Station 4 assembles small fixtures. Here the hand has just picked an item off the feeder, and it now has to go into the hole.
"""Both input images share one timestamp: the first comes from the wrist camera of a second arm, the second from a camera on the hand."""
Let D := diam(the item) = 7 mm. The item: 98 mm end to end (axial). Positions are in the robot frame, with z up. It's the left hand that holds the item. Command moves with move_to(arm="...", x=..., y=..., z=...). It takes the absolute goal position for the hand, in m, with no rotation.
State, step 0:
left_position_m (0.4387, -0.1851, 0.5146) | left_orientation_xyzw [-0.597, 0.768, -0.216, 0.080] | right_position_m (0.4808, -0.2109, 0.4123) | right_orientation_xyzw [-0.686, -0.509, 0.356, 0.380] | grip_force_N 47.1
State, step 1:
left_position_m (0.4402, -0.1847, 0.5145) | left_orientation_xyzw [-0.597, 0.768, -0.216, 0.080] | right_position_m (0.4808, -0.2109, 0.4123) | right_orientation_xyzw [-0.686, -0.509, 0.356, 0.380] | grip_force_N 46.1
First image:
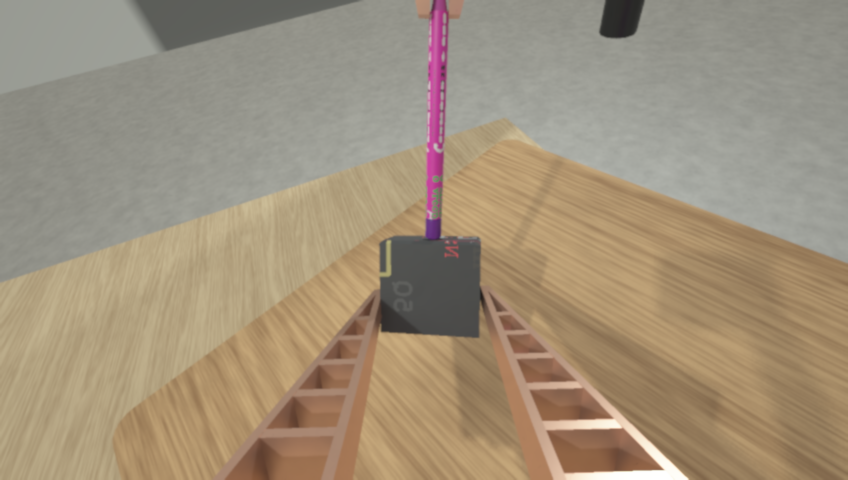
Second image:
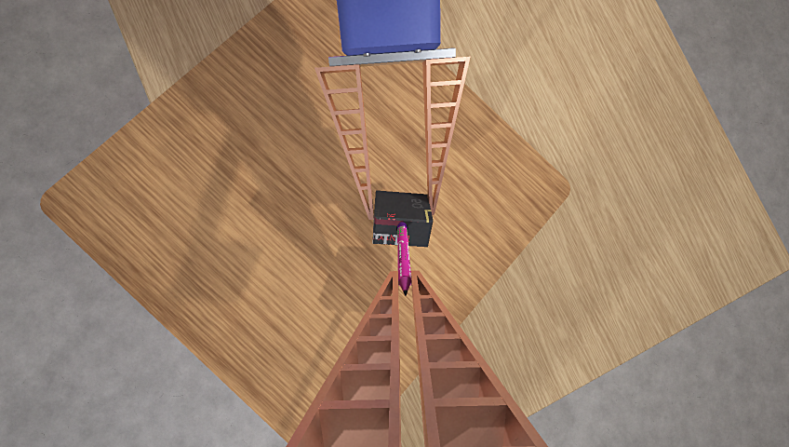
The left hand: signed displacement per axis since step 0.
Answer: (0.0015, 0.0004, -0.0001)
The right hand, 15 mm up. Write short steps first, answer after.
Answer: Now at (0.4808, -0.2109, 0.4123)
Move by (0.0000, 0.0000, 0.0150)
x: 0.4808 + 0.0000 = 0.4808
y: -0.2109 + 0.0000 = -0.2109
z: 0.4123 + 0.0150 = 0.4273
Answer: move_to(arm="right", x=0.4808, y=-0.2109, z=0.4273)
